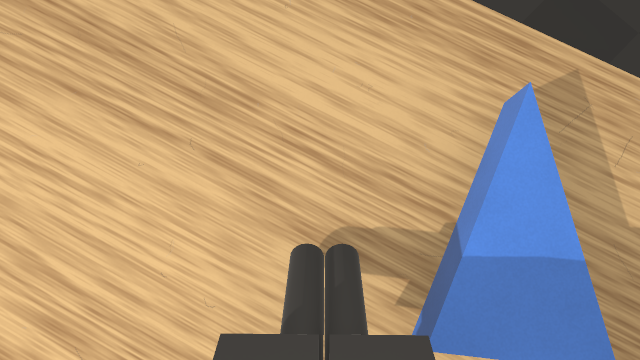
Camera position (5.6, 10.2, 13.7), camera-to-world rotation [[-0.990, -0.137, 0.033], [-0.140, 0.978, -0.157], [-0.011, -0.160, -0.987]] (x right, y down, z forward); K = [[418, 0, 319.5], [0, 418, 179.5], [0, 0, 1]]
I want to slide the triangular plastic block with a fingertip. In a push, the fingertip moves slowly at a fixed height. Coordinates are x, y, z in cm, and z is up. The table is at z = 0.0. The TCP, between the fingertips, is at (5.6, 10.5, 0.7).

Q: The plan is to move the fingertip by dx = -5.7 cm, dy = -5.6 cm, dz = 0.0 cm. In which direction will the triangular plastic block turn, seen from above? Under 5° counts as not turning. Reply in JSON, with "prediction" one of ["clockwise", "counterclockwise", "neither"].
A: {"prediction": "clockwise"}

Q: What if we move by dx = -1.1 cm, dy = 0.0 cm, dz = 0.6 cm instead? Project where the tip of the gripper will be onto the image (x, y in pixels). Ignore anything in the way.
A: (363, 264)

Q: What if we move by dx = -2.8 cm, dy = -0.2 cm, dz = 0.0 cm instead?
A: (417, 264)

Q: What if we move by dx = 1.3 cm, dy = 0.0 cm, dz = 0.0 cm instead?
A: (281, 252)

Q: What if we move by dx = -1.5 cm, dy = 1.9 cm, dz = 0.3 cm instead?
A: (366, 330)

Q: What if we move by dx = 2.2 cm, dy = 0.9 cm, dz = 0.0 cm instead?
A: (249, 278)

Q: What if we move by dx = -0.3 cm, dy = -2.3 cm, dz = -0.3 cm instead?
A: (343, 186)
